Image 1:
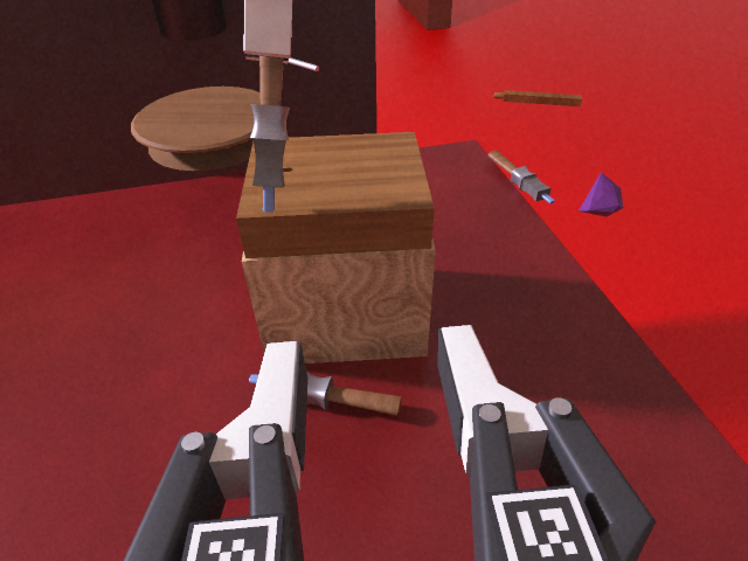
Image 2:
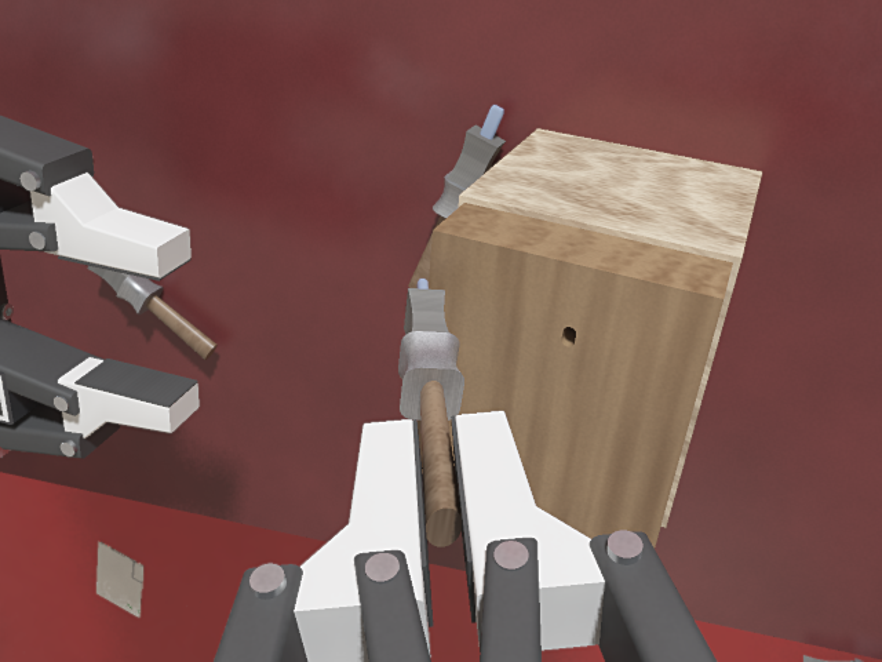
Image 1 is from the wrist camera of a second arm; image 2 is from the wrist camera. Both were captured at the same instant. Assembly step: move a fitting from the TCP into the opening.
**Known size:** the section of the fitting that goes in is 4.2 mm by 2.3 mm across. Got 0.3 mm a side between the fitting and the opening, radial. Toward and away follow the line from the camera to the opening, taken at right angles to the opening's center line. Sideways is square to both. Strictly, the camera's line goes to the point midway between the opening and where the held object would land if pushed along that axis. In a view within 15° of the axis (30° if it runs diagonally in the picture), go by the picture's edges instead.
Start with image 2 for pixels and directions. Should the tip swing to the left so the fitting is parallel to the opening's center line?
no

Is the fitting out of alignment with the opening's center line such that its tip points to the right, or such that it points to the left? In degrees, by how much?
27° left

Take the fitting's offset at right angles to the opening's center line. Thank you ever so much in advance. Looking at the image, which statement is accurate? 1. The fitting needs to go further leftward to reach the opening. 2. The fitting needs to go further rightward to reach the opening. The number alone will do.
2
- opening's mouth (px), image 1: (287, 169)
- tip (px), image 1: (268, 211)
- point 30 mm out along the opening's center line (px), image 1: (277, 98)
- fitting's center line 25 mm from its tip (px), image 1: (269, 139)
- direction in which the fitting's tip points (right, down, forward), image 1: [-0.07, 0.96, 0.26]
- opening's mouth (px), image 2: (568, 336)
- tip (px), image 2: (422, 284)
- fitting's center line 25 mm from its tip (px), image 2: (428, 357)
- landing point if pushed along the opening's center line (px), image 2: (426, 280)
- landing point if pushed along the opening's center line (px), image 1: (269, 217)

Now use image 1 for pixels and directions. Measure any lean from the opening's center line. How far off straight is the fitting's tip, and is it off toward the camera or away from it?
25°, toward the camera

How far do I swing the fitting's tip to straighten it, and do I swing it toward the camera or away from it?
25°, away from the camera
